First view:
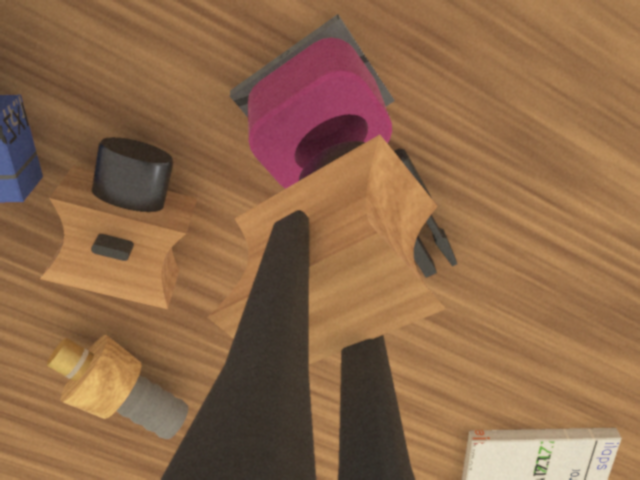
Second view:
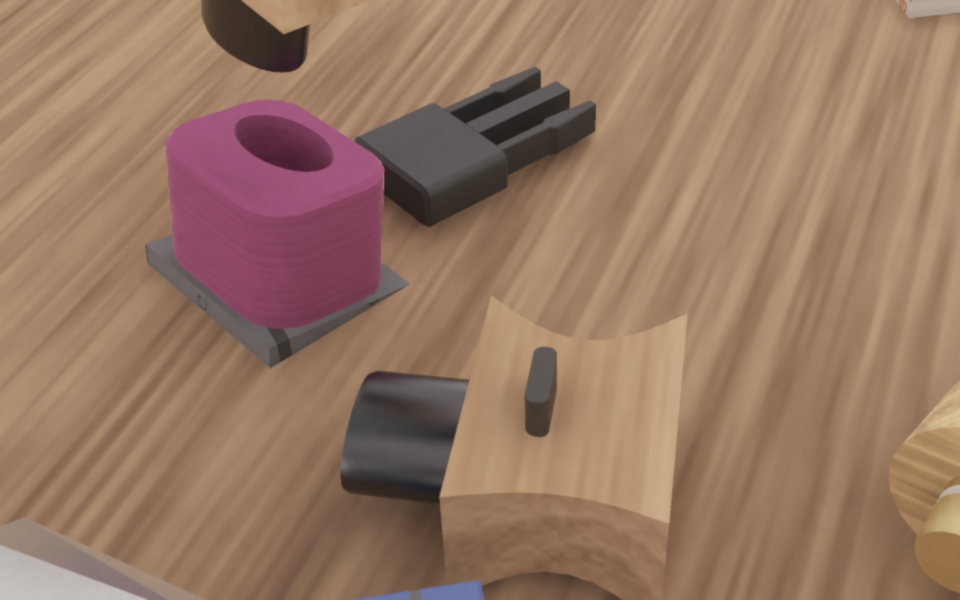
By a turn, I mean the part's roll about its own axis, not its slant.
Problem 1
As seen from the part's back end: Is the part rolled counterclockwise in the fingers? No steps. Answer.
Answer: yes
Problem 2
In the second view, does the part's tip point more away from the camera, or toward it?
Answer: away
